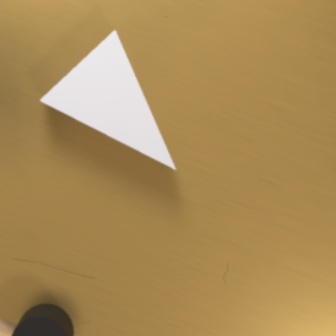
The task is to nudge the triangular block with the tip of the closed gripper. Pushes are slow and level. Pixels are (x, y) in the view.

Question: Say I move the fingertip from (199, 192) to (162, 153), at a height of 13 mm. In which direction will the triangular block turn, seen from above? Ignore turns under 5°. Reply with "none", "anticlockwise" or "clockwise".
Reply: none
